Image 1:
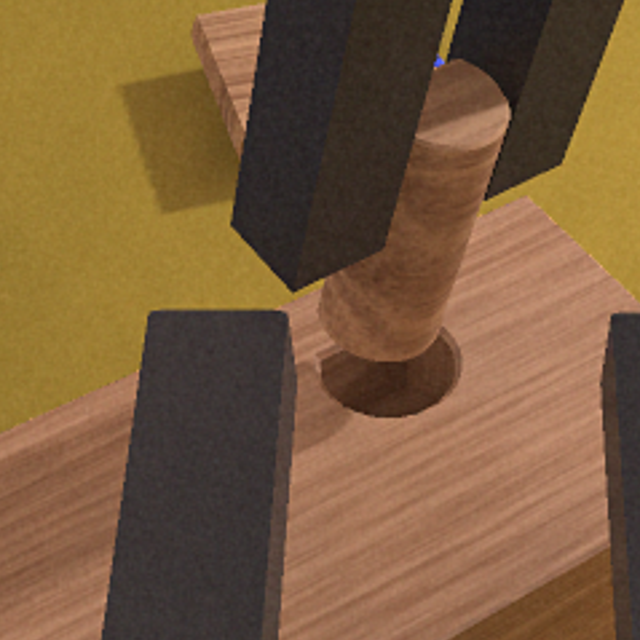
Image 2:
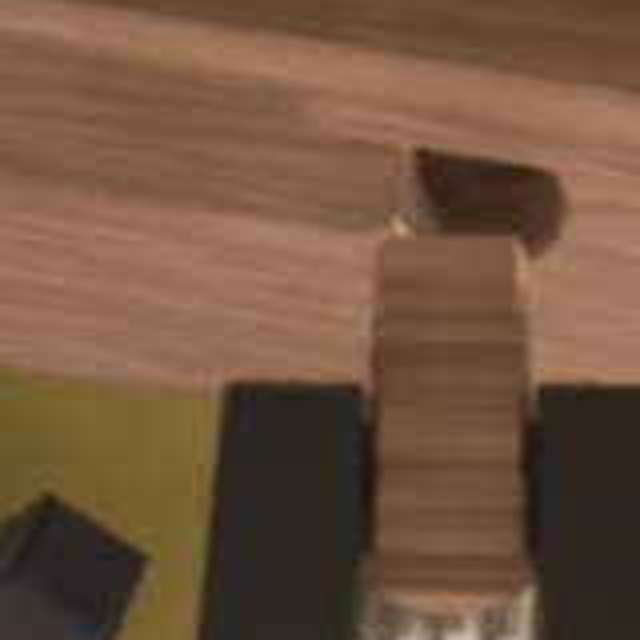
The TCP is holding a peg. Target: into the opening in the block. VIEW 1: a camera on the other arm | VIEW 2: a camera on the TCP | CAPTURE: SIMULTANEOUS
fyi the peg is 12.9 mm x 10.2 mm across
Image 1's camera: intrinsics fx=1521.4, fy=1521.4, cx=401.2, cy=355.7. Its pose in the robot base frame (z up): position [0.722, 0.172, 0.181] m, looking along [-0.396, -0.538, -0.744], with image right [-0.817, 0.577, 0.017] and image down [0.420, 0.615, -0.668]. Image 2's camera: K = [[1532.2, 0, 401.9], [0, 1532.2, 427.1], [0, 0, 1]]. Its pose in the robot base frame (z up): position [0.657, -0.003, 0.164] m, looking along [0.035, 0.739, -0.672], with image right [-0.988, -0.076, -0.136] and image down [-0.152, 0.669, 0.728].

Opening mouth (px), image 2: (475, 204)
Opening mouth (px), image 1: (387, 361)
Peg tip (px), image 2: (450, 261)
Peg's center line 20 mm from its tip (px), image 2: (449, 459)
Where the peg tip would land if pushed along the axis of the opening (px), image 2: (461, 202)
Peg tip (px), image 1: (378, 315)
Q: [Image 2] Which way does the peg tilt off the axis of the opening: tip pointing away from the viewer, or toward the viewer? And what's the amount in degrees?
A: 8° toward
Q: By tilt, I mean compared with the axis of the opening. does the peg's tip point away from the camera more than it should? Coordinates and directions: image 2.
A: no
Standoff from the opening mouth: 8 mm
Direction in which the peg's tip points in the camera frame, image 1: [-0.20, 0.62, 0.76]
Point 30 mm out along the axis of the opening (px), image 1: (391, 147)
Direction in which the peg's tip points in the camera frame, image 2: [0.02, -0.83, 0.56]
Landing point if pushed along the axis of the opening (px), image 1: (377, 366)
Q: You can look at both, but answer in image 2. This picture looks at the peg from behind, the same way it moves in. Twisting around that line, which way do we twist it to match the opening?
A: Clockwise.
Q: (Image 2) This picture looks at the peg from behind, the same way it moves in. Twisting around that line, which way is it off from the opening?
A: Counterclockwise.
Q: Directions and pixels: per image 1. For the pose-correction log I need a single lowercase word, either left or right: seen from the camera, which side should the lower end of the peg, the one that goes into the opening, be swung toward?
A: right
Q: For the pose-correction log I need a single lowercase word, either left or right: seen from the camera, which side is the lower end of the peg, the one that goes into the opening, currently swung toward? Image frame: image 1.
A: left
